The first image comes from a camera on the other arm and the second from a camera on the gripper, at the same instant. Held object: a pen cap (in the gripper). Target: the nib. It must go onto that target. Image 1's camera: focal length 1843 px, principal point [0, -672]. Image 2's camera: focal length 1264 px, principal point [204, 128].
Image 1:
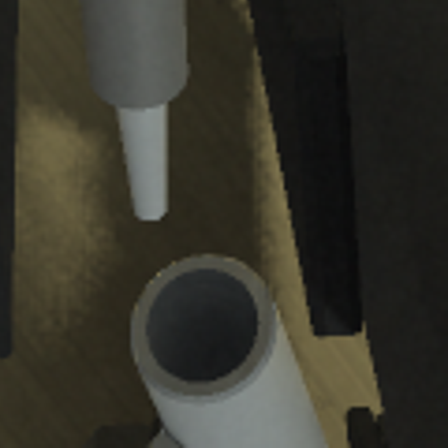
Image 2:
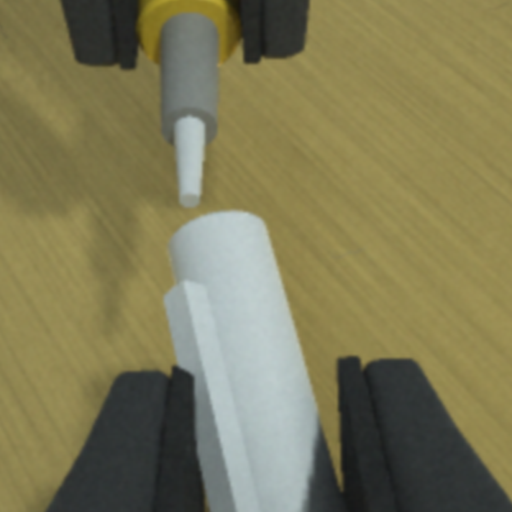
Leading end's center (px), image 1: [202, 324]
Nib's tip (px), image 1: [150, 208]
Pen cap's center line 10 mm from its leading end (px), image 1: [237, 410]
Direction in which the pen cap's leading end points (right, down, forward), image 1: [-0.28, -0.82, -0.50]
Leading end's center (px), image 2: [216, 237]
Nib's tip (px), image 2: [189, 200]
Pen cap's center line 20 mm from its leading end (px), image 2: [268, 442]
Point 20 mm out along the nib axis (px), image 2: [190, 369]
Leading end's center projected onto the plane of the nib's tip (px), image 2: [214, 182]
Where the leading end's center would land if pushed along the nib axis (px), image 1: [195, 234]
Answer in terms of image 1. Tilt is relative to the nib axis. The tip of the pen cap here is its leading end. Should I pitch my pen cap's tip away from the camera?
Yes.
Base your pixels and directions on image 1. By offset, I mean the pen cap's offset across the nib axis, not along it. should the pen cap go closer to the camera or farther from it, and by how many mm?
farther from the camera, 2 mm
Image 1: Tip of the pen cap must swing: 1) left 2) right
2
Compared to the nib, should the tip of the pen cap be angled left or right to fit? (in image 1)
Right.
